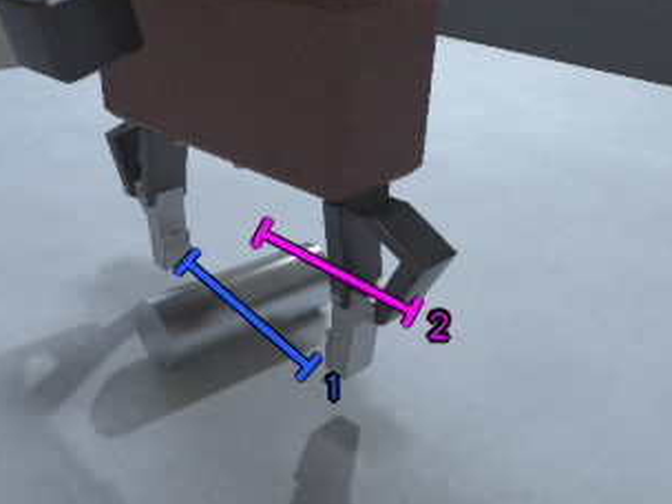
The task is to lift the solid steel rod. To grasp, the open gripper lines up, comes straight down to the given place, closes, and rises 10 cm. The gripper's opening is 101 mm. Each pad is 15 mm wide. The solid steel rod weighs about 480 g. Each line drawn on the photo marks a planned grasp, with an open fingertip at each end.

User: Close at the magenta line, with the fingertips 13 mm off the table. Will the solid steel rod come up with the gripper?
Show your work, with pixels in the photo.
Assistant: Open fingertips: (261, 232) and (412, 311)
Way in: clear.
Between the pads: nothing. They close 4 mm to the side of it.
Answer: No
